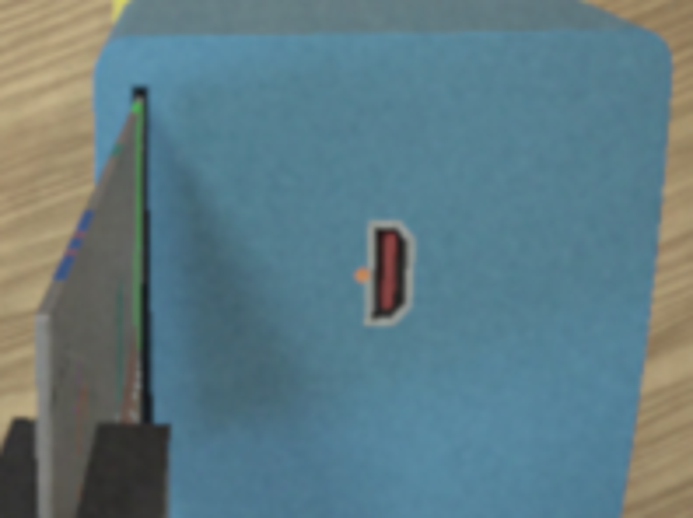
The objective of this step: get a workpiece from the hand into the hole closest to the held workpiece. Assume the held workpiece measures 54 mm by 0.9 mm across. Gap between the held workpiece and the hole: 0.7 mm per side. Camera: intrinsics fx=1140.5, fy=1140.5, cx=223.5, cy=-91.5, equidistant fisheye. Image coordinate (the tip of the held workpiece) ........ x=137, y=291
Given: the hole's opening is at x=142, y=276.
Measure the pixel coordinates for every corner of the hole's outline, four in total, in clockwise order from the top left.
x=130, y=85, x=148, y=86, x=154, y=444, x=138, y=444
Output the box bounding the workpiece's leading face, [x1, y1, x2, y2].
[133, 107, 143, 458]
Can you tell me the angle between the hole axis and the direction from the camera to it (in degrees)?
22 deg
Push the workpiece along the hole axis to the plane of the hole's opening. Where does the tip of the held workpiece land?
x=139, y=276
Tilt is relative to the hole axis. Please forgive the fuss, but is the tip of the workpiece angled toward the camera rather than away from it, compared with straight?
No
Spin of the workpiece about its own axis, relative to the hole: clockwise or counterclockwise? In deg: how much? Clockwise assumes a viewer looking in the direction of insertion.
Clockwise, 1 deg
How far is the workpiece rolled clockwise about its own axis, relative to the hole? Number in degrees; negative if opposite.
+1
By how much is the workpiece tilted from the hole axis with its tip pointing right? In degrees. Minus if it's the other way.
+1
